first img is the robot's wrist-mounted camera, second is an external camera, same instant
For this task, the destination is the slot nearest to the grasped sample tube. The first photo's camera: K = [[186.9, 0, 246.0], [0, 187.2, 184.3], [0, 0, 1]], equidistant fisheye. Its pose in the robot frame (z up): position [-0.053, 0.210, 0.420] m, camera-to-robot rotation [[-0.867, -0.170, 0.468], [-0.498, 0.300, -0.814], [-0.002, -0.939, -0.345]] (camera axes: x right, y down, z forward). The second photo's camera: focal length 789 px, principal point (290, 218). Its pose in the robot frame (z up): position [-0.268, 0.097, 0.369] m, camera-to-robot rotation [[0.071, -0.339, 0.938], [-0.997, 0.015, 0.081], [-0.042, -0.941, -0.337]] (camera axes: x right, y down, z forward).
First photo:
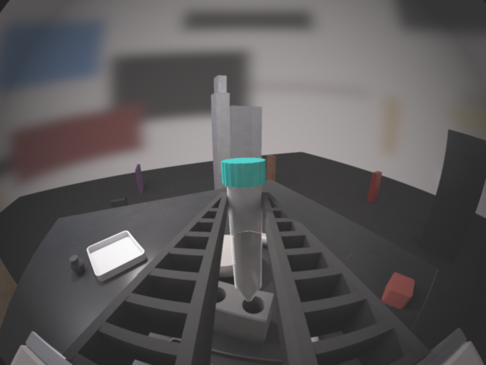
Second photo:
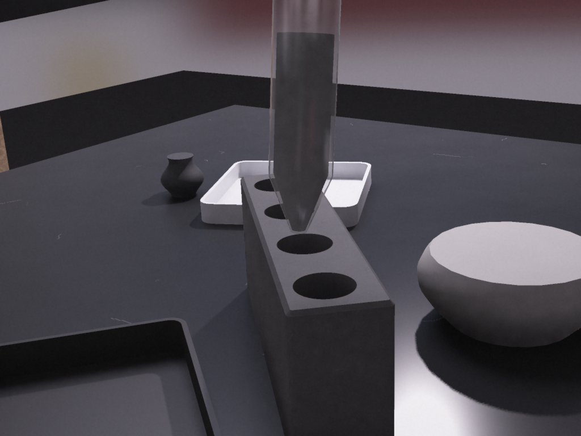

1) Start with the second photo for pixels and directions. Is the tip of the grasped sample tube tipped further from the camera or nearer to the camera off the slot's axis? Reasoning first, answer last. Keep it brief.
If it were straight, the grasped sample tube would be seen about 69° from end-on
It's seen about 73° from end-on
Its tail end leans 73 - 69 = 4° further from the camera, so its tip points nearer to the camera
Final answer: nearer

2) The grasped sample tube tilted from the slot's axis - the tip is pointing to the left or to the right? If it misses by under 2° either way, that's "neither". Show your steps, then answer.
Tip at (298, 231)
50 mm back along its center line: (303, 92)
If it were straight, that would be at (293, 94)
The difference has a component of 10.6 px to the right
At about 2.92 px/mm, that's 10.6 / 2.92 = 3.6 mm
Its tail end leans asin(3.6 / 50) = 4° that way, so its tip points to the left
Final answer: left

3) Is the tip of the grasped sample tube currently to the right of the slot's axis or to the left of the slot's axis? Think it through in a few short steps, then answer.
Tip at (298, 231), slot at (324, 285)
Gap along the axis ≈ 21.0 mm
Pushed straight in, it lands at (300, 284)
Its miss has a component of 23.8 px to the left
Scale that way ≈ 2.71 px/mm
Offset = 23.8 / 2.71 = 8.8 mm
Final answer: left

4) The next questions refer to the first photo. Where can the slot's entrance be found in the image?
(253, 304)

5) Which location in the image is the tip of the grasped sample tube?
(248, 299)

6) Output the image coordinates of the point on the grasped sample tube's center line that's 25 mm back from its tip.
(248, 281)

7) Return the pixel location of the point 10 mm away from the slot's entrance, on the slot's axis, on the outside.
(253, 299)

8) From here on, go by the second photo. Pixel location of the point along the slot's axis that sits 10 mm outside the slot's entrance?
(323, 260)

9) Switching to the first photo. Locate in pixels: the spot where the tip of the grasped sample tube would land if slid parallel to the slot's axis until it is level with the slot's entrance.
(248, 310)

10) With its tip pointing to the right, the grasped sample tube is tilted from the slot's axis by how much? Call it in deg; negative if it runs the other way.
2

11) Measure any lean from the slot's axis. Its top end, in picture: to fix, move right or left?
right

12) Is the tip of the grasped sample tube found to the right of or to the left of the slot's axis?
left
